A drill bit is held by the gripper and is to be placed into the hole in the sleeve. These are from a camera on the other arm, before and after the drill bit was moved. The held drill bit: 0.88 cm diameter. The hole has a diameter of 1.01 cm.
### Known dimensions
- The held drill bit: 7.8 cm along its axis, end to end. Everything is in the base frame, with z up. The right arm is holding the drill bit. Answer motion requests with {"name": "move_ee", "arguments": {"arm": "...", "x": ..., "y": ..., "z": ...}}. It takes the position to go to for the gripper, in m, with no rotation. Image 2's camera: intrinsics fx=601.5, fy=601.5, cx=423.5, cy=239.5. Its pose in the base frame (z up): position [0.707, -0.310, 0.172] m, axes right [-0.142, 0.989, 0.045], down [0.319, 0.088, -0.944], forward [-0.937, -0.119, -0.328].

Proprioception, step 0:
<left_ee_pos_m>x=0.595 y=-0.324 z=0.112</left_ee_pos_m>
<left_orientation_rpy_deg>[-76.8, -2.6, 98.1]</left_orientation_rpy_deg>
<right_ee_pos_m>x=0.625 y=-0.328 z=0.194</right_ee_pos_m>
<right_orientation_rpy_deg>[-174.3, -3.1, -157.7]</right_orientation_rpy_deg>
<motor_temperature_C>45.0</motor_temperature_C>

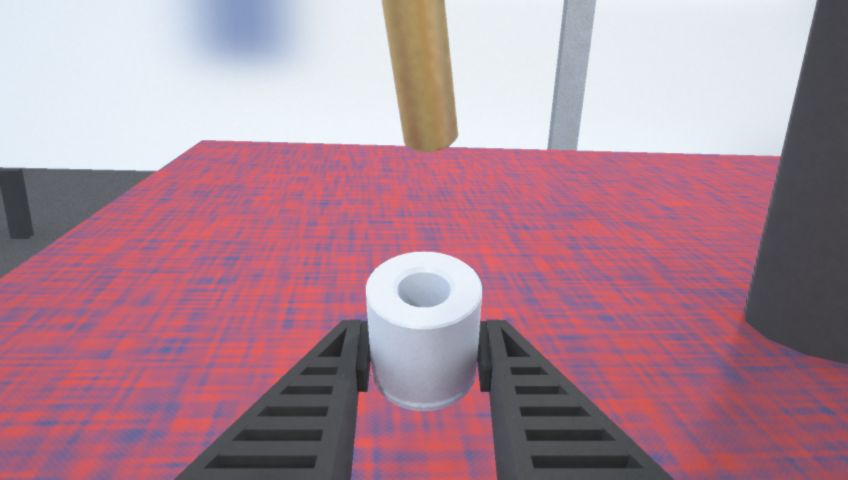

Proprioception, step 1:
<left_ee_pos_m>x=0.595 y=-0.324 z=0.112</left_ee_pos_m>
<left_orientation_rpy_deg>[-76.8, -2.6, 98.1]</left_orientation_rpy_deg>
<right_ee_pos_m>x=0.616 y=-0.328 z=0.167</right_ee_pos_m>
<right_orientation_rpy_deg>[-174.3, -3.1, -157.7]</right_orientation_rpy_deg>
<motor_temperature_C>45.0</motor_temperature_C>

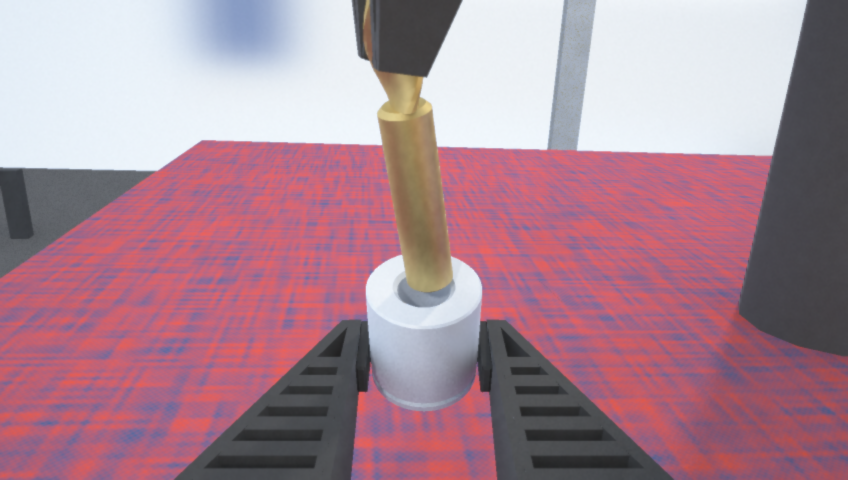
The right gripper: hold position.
{"name": "move_ee", "arguments": {"arm": "right", "x": 0.616, "y": -0.328, "z": 0.167}}
